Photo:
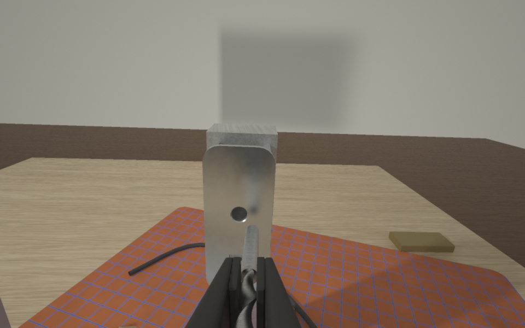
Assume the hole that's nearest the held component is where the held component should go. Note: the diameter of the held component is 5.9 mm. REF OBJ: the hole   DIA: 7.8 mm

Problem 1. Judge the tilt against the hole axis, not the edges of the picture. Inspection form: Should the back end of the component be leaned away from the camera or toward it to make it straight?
The back end should be leaned 8° away from the camera.

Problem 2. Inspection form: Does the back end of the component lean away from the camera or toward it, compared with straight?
The back end leans 8° toward the camera.

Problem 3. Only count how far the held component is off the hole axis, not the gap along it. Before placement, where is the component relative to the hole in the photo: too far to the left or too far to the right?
It's too far to the right.

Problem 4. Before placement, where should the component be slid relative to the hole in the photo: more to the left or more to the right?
It should be slid more to the left.

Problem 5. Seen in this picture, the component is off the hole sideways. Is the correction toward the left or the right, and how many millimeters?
Toward the left, 6.9 mm

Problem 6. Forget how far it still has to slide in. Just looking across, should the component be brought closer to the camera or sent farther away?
closer

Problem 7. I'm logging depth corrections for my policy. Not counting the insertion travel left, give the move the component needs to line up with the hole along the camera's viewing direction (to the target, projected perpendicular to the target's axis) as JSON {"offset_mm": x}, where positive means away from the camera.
{"offset_mm": -2.3}
